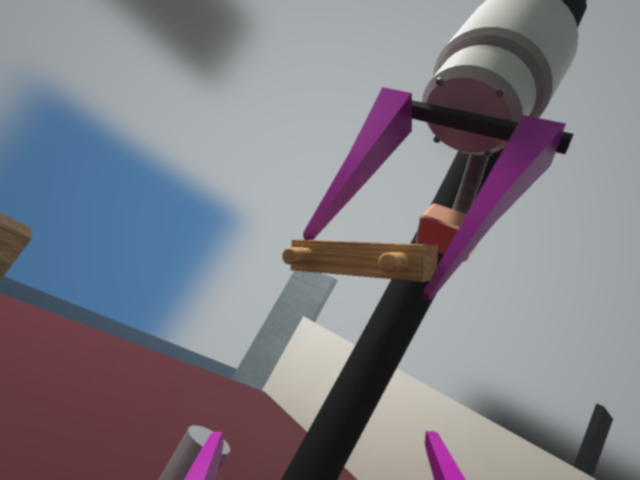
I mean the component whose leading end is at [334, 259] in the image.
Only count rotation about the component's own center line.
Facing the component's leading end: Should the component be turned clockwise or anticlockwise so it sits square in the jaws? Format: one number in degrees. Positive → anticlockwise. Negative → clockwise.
-20
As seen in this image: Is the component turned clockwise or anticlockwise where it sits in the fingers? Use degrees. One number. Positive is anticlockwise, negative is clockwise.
20
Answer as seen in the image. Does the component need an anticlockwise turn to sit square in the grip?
no
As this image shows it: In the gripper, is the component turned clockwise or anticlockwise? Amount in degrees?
anticlockwise, 20 deg
